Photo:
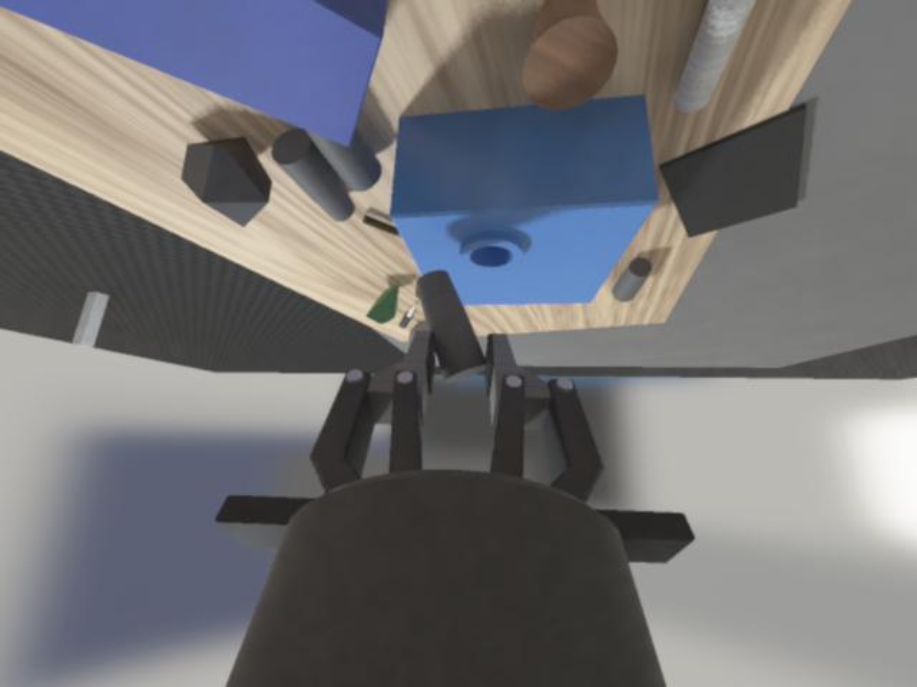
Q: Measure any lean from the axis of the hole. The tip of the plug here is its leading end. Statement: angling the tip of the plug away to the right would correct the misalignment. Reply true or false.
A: true
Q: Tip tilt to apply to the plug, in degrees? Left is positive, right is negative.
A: -21°
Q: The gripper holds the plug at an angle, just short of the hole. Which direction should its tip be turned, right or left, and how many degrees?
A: Right, 21 degrees
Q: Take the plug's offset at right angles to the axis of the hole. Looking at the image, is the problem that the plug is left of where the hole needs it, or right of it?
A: It's left of it.
